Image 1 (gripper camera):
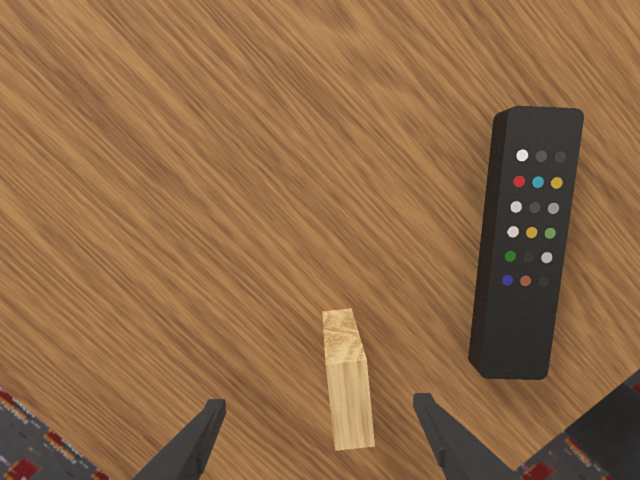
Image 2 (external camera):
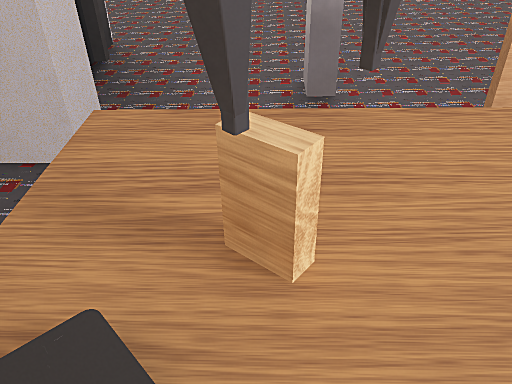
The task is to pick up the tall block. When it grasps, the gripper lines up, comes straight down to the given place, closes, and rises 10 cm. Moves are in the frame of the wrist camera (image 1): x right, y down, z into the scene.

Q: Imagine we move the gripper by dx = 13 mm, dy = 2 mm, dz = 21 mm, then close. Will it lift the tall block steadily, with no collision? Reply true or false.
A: true

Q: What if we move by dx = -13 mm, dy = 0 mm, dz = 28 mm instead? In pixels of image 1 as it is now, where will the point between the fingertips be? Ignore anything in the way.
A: (295, 380)

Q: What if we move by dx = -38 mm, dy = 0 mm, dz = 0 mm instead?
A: (239, 403)

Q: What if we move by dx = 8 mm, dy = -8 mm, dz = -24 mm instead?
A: (340, 409)

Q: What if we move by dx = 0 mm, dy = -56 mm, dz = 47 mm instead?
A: (319, 274)
